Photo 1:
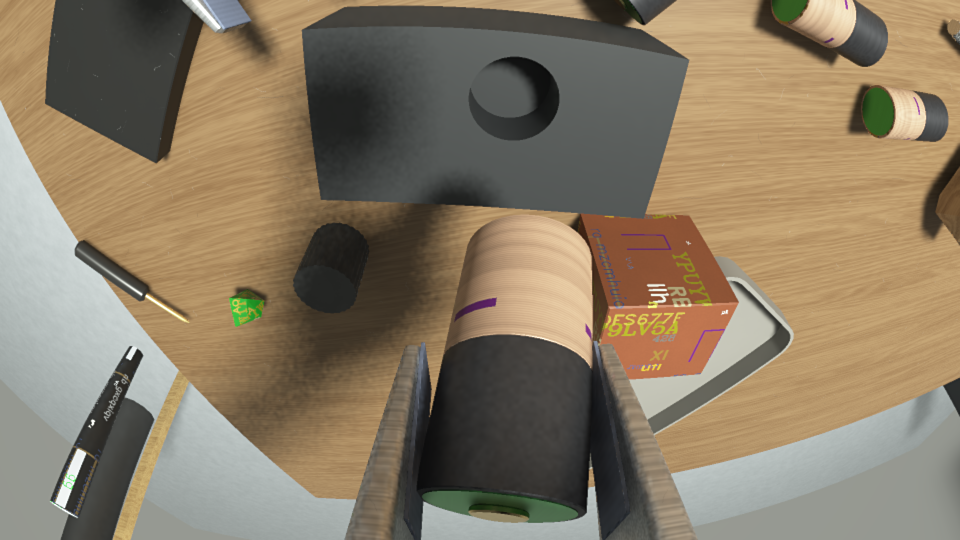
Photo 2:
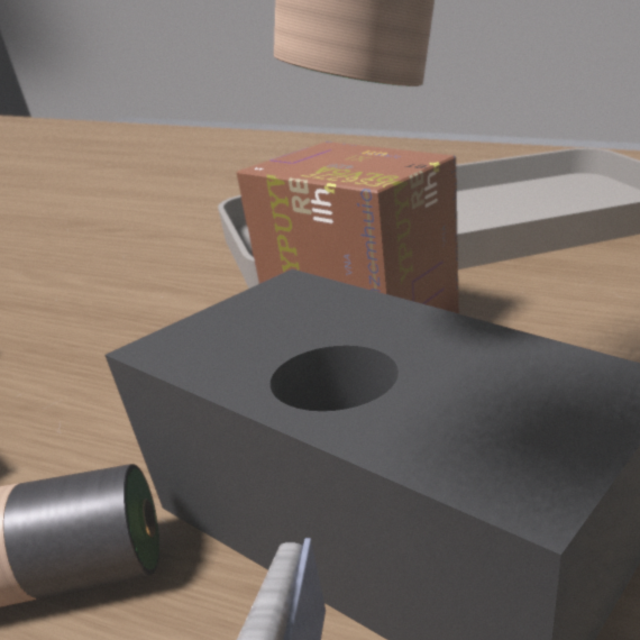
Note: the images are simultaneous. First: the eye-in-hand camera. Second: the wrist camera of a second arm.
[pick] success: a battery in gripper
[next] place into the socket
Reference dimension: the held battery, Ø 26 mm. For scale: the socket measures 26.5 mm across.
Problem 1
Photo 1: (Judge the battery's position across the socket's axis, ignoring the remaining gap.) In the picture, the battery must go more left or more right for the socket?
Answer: More right
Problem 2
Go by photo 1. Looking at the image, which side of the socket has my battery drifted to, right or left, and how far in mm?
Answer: Left, 2.8 mm
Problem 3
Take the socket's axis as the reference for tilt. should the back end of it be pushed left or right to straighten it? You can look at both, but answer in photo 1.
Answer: right
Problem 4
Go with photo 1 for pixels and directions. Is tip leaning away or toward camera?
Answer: toward
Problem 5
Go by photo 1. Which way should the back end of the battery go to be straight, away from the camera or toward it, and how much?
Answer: Toward the camera, 7 degrees.
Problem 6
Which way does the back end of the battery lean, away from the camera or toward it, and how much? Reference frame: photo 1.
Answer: Away from the camera, 7 degrees.
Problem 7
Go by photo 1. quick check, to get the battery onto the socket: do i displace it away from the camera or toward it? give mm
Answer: toward the camera, 15.2 mm
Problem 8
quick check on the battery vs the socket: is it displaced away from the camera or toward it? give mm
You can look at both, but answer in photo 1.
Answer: away from the camera, 15.2 mm
